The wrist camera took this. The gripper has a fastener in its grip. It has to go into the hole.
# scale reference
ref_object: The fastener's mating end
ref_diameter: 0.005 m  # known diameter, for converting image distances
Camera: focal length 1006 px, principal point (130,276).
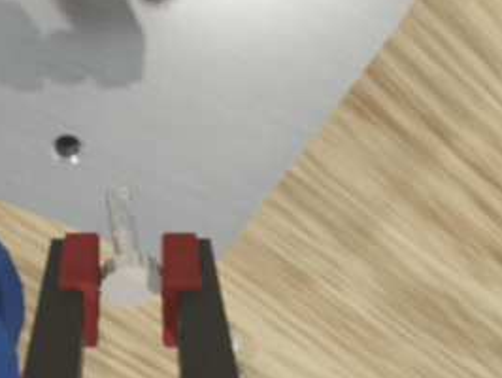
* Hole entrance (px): (67,149)
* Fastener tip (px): (117,189)
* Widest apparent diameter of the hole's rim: 26 px
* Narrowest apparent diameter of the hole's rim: 22 px
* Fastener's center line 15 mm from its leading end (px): (125,246)
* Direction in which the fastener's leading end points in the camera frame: [-0.12, -0.78, 0.62]
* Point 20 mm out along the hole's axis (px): (67,200)
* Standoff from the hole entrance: 34 mm
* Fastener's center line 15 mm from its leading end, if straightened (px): (120,236)
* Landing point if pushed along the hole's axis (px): (112,101)

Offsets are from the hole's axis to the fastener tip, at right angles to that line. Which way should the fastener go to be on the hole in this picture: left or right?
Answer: left

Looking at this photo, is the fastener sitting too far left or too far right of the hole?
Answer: It's sitting too far right.

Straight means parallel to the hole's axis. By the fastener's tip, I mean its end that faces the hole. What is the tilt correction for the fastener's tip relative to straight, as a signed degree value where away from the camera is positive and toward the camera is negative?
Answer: +10°

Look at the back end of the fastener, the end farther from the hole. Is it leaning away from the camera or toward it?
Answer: Away

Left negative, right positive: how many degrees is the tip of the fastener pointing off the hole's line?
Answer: -4°

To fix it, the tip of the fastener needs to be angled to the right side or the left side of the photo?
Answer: It needs to be angled to the right side.

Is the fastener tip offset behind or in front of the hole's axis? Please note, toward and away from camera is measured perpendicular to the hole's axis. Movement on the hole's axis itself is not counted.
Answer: In front
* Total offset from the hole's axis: 16 mm
